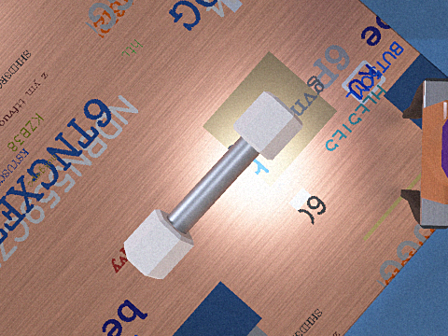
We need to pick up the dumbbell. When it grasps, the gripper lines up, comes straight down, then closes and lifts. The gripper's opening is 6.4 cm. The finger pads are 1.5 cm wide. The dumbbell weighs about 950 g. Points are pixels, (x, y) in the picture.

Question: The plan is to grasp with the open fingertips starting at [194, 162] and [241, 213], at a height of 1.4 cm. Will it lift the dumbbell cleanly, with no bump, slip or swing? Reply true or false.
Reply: true
